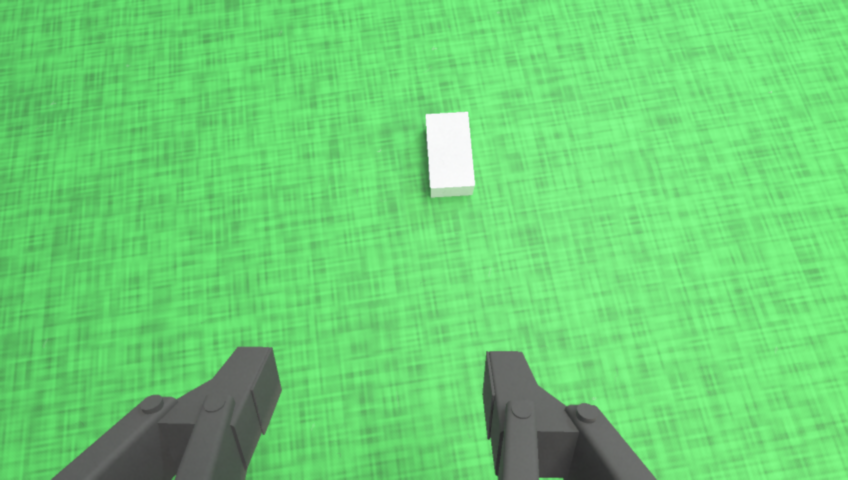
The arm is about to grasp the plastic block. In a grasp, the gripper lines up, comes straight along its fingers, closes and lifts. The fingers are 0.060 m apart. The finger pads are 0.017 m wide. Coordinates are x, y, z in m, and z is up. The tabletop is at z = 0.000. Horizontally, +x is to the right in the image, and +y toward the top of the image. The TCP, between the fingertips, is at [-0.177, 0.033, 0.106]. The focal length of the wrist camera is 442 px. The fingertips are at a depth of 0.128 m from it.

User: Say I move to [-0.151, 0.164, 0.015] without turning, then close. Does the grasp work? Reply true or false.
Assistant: true
